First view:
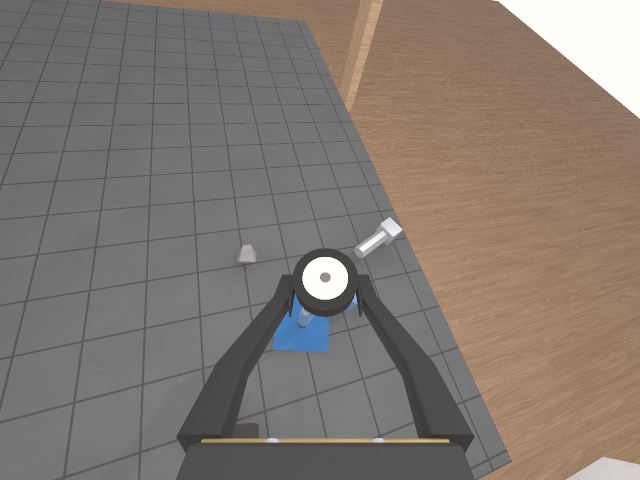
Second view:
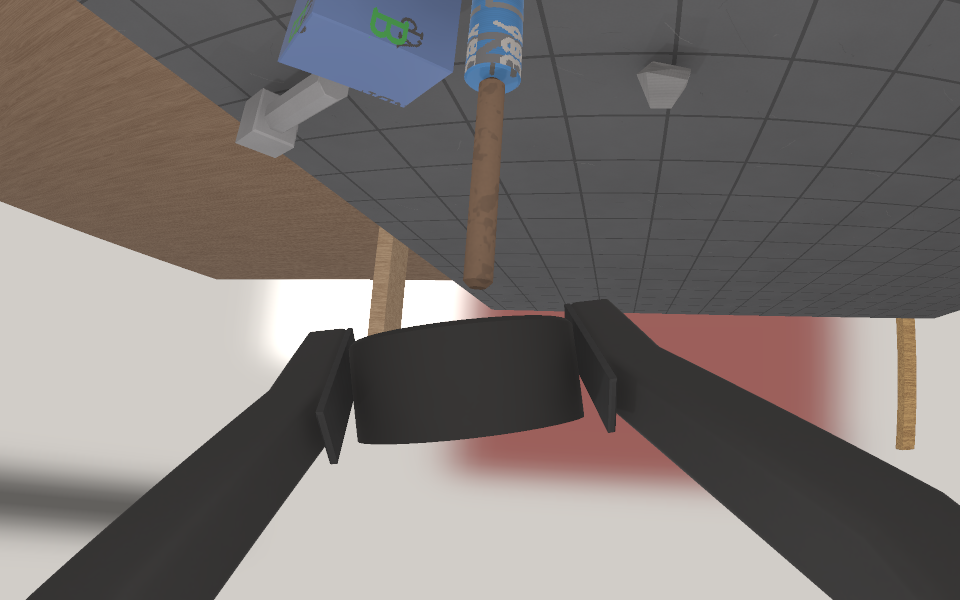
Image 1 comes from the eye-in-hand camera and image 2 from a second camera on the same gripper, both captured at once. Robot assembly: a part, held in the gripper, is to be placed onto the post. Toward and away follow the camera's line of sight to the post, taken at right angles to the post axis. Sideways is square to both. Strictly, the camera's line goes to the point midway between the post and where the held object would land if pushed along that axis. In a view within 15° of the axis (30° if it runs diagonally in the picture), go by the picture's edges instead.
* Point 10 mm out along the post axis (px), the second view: (473, 340)
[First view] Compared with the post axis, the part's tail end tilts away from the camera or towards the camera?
Towards
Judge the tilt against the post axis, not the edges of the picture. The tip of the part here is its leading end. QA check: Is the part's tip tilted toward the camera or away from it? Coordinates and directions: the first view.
The tip is tilted 5° away from the camera.
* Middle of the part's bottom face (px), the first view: (325, 286)
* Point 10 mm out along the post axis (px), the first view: (321, 284)
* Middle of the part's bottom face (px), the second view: (460, 335)
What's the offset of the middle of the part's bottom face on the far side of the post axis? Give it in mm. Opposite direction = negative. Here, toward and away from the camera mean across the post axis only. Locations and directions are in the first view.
-0.3
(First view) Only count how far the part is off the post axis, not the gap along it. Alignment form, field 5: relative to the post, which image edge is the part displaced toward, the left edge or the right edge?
Right edge
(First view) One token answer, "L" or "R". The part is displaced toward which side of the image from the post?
R
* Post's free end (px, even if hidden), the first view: (319, 288)
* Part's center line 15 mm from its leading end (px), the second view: (469, 416)
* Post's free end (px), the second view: (477, 288)
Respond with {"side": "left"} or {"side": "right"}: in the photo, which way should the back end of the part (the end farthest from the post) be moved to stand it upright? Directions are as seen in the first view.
{"side": "right"}
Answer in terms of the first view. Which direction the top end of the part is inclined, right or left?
It is inclined to the left.
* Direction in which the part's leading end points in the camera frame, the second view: [-0.12, -0.98, 0.18]
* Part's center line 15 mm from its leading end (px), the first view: (325, 278)
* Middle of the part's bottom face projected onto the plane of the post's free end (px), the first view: (322, 291)
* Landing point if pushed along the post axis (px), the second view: (464, 285)
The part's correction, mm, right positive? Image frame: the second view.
2.6 mm
